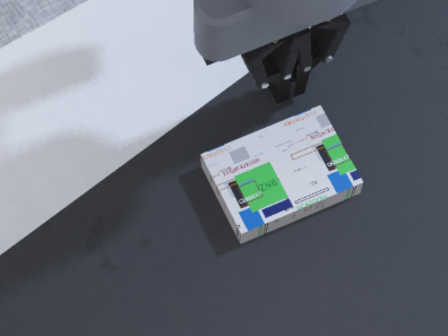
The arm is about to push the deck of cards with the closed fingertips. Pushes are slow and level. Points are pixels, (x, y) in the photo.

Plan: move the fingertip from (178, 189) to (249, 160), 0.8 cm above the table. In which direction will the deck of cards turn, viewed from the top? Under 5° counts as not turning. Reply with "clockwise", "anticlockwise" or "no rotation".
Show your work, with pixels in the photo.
In the photo, it goes mostly right.
The center of mass is at (280, 173).
The push's line passes above the center of mass.
Pushing right, above the center of mass, turns it clockwise.
Answer: clockwise
